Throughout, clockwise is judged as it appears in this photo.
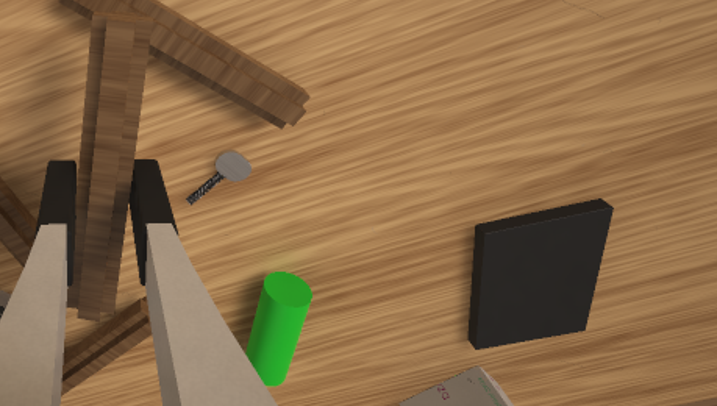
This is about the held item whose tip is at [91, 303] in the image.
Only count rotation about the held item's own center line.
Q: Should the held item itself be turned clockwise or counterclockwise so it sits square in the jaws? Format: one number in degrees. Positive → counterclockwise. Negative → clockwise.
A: 7
